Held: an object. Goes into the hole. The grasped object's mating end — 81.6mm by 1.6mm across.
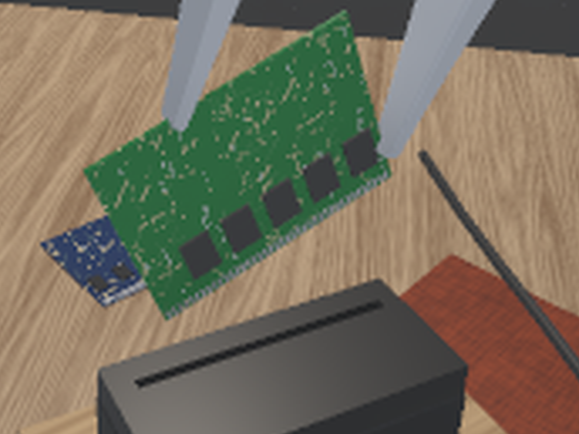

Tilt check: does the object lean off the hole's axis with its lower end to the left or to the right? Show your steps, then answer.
Lower end at [280, 246]
50 mm back along its center line: [234, 132]
If it were straight, that would be at [289, 101]
The difference has a component of 52.5 px to the left
At about 3.68 px/mm, that's 52.5 / 3.68 = 14.3 mm
Its top leans asin(14.3 / 50) = 17° that way, so its lower end points to the right
Answer: Right
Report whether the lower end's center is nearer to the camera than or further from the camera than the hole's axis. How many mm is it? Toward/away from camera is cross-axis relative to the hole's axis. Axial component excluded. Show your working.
Lower end at [280, 246], hole at [265, 341]
Gap along the axis ≈ 23.1 mm
Pushed straight in, it lands at [276, 306]
Its miss has a component of 36.2 px further from the camera
Scale that way ≈ 2.24 px/mm
Offset = 36.2 / 2.24 = 16.2 mm
Answer: 16.2 mm further
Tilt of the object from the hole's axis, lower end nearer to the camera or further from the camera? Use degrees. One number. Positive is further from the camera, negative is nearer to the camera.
15
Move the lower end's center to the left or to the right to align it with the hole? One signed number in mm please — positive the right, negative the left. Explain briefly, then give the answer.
Lower end at [280, 246], hole at [265, 341]
Gap along the axis ≈ 23.1 mm
Pushed straight in, it lands at [276, 306]
Its miss has a component of 9.0 px to the right
Scale that way ≈ 3.33 px/mm
Offset = 9.0 / 3.33 = 2.7 mm
Answer: -2.7
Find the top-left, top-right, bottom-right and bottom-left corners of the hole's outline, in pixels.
[135, 380], [378, 300], [384, 306], [139, 388]
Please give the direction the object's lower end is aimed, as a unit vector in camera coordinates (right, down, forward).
[0.33, 0.73, 0.60]
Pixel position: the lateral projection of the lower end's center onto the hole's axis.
[268, 280]
